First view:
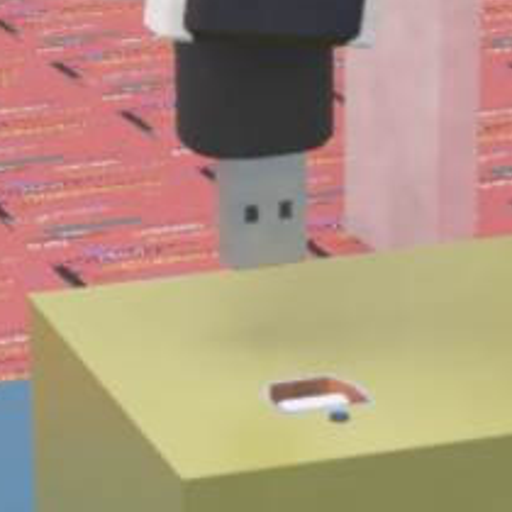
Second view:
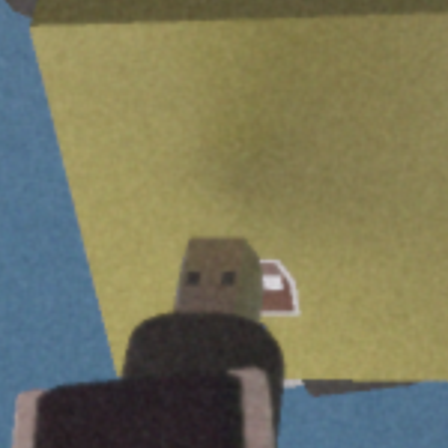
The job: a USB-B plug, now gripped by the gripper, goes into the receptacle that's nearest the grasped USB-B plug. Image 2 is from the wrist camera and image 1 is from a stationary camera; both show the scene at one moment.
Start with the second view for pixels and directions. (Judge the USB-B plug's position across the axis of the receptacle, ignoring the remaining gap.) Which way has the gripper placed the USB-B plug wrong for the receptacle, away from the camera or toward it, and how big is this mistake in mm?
Toward the camera, 14 mm.
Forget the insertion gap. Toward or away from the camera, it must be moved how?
Away from the camera
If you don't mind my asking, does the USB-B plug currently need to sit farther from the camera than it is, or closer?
farther
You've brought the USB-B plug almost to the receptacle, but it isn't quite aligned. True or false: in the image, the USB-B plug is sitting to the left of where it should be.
True
